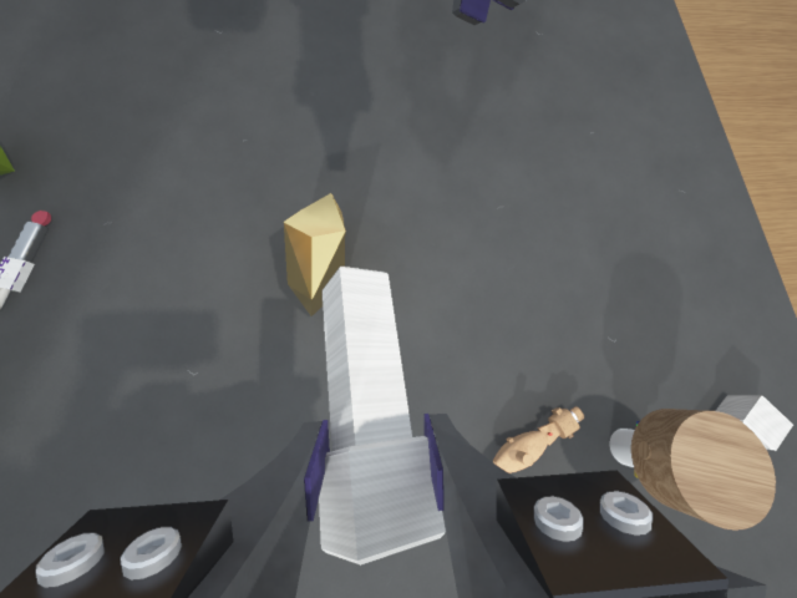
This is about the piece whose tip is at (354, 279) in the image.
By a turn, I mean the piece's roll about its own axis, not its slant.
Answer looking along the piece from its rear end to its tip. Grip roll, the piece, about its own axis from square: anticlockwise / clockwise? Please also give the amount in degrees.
clockwise, 28°
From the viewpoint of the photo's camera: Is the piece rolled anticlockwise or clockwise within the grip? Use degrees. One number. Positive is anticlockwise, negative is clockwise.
-28
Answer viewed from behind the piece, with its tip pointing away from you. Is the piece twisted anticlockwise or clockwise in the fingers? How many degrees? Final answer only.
clockwise, 28°
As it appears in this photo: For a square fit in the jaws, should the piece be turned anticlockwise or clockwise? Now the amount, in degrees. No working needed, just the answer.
anticlockwise, 28°
